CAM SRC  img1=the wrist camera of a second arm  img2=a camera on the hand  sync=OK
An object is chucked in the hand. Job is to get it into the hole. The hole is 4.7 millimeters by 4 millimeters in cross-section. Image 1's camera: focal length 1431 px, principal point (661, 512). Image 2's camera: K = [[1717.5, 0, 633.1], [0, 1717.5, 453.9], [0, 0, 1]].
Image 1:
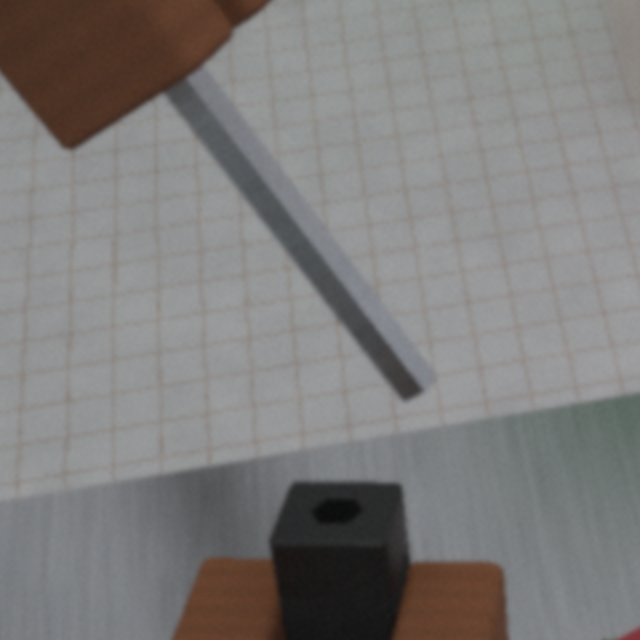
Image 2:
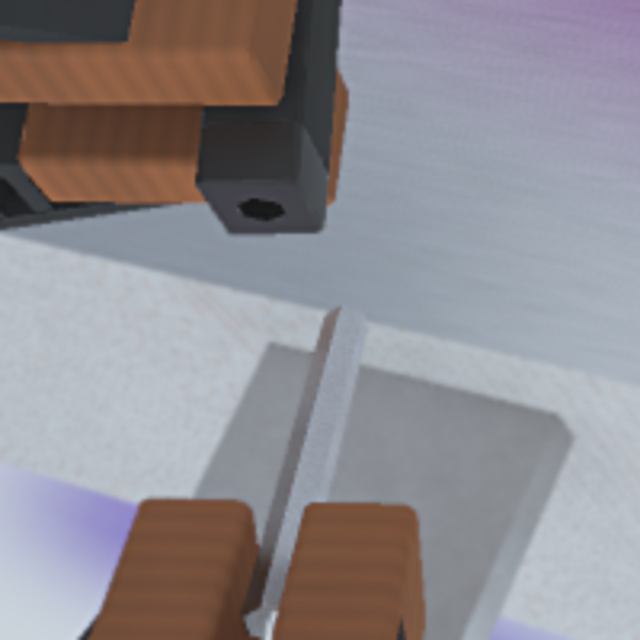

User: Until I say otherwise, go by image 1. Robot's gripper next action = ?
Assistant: Tilt the object's rear end 30° right and 10° closer to the camera, pivoting on its tip. Shift the object 8.4 mm left and 5.2 mm closer to the camera. Then push it straight in.
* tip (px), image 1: (419, 388)
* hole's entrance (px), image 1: (336, 509)
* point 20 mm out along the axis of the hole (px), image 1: (308, 307)
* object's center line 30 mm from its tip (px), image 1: (199, 101)
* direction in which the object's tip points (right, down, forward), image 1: [0.51, 0.73, 0.47]
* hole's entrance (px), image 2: (261, 210)
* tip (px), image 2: (346, 322)
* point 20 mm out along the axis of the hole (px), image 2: (243, 409)
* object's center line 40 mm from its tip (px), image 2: (269, 615)
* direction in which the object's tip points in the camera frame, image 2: [0.02, -0.63, 0.78]
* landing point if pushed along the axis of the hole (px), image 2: (351, 242)
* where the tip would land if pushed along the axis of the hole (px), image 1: (426, 468)

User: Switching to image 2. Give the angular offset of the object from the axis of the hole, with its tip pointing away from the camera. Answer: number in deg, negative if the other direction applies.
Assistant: 31

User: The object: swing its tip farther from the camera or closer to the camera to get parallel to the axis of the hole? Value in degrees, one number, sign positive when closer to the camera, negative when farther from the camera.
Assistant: 31
